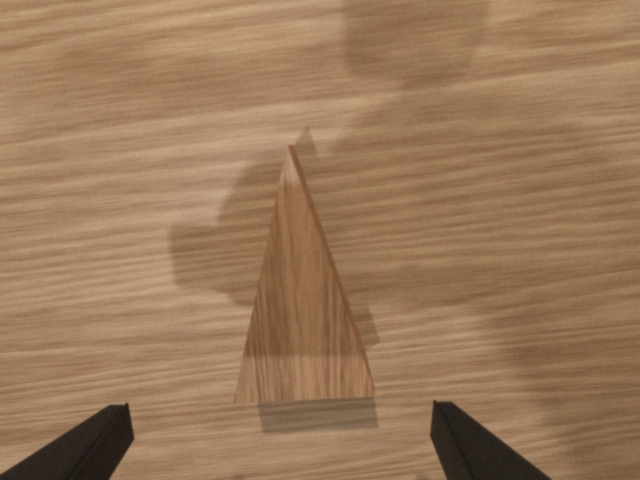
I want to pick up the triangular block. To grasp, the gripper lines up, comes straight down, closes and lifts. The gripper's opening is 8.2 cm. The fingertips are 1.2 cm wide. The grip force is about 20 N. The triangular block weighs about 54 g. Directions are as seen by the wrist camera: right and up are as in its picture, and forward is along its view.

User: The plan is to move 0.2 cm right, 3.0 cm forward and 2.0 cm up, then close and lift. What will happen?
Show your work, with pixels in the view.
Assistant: Open fingertips: (184, 322) and (411, 320)
Their height above the table: 3.6 cm
Way in: clear.
Between the pads: nothing. They close 0.4 cm short of it.
Answer: The fingers miss it, and close on air.

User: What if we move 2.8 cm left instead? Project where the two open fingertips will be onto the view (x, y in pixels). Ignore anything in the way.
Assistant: (27, 420) and (327, 417)

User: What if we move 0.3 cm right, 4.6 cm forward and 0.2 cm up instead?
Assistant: (202, 355) and (403, 354)

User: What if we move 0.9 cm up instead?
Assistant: (131, 388) and (431, 386)

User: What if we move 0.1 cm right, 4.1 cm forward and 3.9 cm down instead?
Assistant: (189, 465) and (399, 463)

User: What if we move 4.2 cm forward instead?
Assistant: (188, 365) and (397, 364)

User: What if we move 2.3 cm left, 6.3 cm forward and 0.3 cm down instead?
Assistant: (156, 355) and (337, 353)
